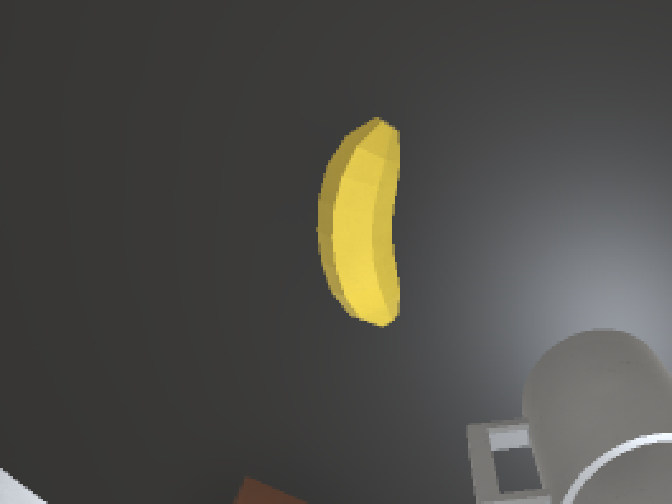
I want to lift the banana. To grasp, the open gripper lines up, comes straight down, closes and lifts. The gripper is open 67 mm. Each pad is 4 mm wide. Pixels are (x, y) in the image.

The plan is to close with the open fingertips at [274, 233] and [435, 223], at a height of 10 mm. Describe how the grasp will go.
It's held firmly, and lifts cleanly.
